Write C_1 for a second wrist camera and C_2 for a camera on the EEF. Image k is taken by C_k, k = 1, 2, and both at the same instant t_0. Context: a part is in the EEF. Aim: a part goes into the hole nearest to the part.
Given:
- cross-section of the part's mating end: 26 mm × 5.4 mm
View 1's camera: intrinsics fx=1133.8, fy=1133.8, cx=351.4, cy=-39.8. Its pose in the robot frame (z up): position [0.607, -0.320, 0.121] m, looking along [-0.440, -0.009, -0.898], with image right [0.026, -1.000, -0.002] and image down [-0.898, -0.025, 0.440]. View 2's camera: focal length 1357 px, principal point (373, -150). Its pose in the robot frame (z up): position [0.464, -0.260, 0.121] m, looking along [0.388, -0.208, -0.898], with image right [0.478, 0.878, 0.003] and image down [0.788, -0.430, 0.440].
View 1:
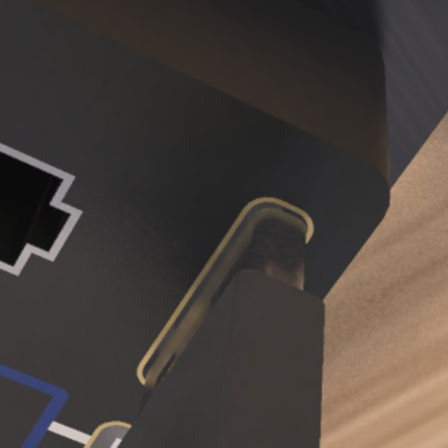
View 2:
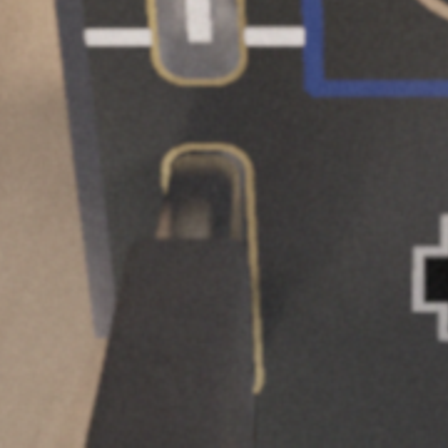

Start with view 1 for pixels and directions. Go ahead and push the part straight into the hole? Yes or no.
Yes. It's lined up and straight, so push it straight in.
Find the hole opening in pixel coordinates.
(222, 303)
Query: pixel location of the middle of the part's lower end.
(224, 305)
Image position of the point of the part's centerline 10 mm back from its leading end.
(212, 384)
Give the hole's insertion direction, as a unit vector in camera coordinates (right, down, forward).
[0.00, -0.44, 0.90]
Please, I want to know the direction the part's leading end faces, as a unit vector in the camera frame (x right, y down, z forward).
[0.00, -0.44, 0.90]
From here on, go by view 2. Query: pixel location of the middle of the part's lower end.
(211, 280)
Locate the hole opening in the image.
(214, 279)
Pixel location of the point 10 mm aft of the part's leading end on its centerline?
(198, 377)
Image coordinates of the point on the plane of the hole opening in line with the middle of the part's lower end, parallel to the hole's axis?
(211, 279)
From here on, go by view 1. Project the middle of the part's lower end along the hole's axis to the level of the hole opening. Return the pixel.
(224, 303)
